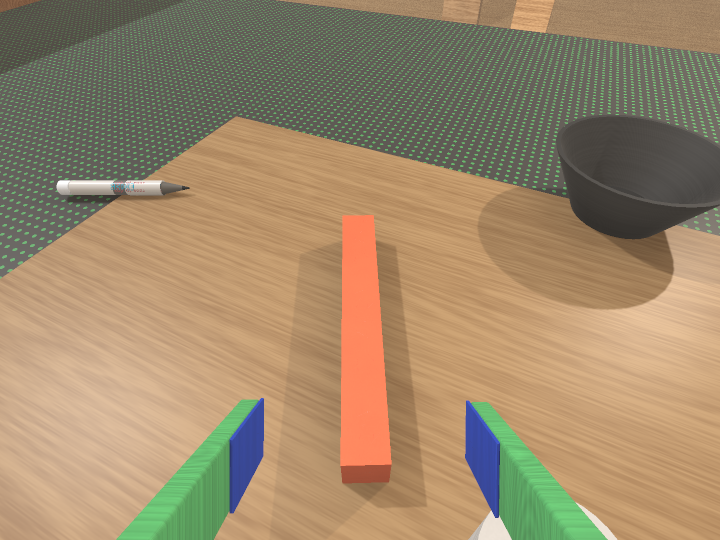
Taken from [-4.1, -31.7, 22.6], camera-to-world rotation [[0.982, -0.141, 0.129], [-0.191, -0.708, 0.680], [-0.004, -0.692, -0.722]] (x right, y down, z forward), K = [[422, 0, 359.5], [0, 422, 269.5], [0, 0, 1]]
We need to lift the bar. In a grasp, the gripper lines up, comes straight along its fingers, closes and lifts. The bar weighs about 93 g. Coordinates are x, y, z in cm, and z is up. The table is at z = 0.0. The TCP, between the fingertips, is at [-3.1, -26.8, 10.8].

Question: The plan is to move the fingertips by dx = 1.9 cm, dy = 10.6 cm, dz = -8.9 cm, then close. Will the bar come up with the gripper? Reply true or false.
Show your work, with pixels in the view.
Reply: Open fingertips: [313, 316] and [406, 316]
Their height above the table: 1.9 cm
Way in: clear.
The fingers overlap it by 1.6 cm from their tips.
Width at the pads: 2.3 cm
Once gripped, the pads press on it head-on.
Weight: about 93 g
Center of mass: [361, 322]
The pads can hold that.
Answer: true

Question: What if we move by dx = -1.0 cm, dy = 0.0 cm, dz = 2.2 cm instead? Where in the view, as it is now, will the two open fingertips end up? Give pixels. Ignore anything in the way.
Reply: [208, 396] and [443, 398]

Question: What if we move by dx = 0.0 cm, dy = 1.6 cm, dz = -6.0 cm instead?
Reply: [287, 450] and [425, 452]

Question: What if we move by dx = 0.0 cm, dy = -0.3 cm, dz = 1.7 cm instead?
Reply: [253, 409] and [481, 412]

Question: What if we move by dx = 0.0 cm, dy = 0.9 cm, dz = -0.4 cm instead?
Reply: [263, 404] and [451, 406]
